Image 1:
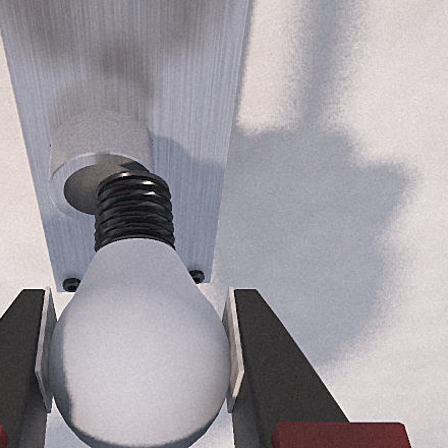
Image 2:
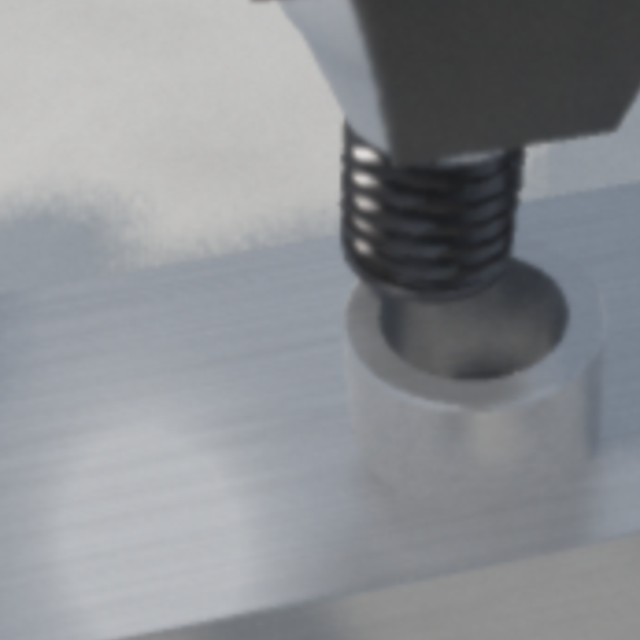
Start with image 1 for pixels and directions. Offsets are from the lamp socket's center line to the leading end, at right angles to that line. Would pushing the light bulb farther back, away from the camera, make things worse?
No
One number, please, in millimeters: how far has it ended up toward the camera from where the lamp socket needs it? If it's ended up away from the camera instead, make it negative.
+3 mm
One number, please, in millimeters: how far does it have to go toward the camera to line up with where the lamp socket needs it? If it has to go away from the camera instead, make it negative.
-3 mm
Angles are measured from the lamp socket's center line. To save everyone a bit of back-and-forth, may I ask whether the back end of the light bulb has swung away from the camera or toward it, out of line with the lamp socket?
Away
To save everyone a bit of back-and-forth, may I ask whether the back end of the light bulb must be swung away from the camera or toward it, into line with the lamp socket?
Toward
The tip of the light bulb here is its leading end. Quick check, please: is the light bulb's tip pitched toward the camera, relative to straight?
Yes
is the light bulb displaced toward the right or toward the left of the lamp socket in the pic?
toward the right
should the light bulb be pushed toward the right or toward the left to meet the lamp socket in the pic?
toward the left
